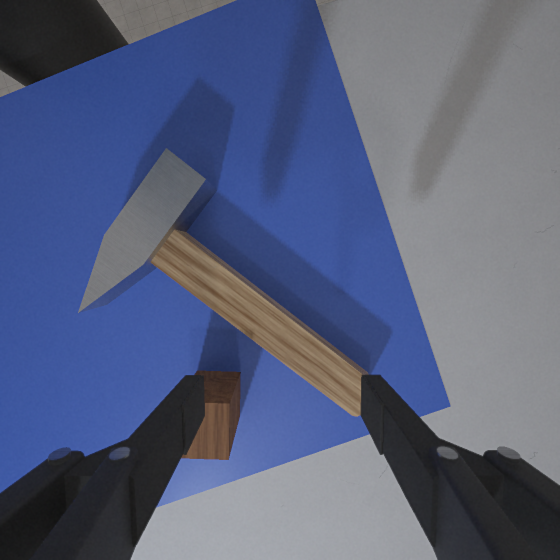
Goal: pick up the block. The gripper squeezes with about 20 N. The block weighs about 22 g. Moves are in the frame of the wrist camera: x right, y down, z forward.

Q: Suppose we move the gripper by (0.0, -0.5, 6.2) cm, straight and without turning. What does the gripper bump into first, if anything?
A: The hammer

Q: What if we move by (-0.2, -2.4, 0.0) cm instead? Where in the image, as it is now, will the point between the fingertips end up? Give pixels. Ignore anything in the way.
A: (277, 340)

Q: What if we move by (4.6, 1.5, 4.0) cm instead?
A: (360, 392)

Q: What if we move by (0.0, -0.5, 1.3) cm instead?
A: (282, 374)
